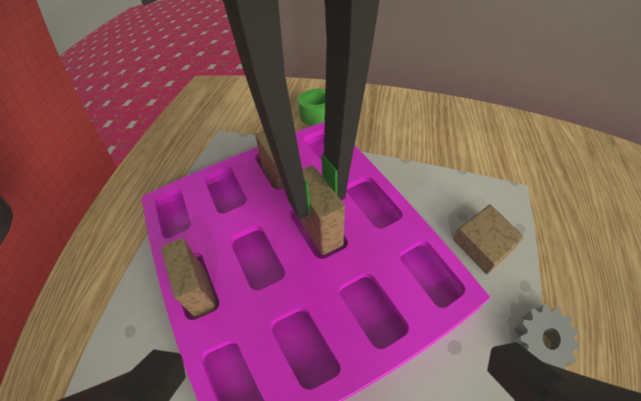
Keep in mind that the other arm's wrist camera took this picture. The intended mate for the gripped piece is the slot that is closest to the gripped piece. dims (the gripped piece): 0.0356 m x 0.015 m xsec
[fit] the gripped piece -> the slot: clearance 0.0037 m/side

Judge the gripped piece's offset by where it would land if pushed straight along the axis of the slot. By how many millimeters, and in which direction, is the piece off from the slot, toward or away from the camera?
2 mm toward the camera
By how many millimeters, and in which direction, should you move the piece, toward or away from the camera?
2 mm away from the camera
